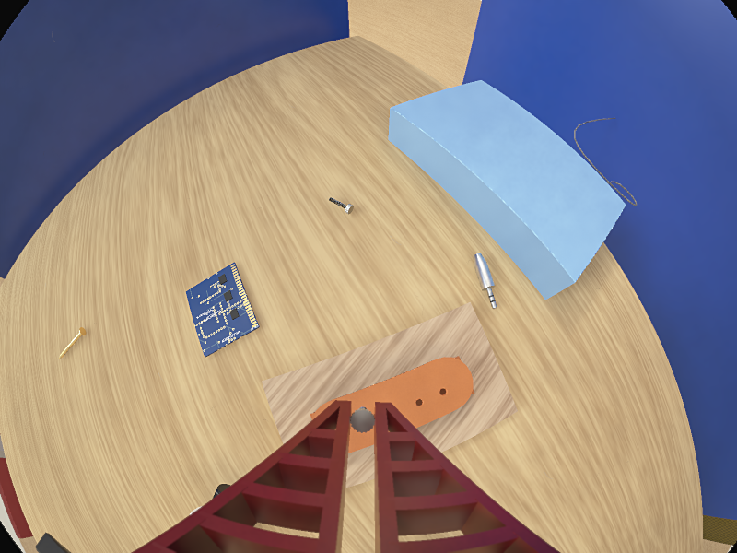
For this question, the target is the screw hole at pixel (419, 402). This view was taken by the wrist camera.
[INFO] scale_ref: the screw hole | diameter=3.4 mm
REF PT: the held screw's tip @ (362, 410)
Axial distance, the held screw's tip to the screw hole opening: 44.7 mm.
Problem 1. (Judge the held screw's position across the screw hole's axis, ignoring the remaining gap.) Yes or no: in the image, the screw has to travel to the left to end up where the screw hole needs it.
No

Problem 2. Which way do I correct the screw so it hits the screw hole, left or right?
right

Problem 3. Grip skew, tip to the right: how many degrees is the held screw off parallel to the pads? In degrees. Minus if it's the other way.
0

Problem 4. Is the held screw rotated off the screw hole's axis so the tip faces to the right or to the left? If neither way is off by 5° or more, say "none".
none
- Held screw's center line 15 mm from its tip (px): (362, 418)
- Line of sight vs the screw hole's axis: 10°
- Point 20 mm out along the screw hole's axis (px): (426, 405)
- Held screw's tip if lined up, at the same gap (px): (439, 411)
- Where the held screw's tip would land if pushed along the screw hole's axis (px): (366, 401)
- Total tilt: 4°
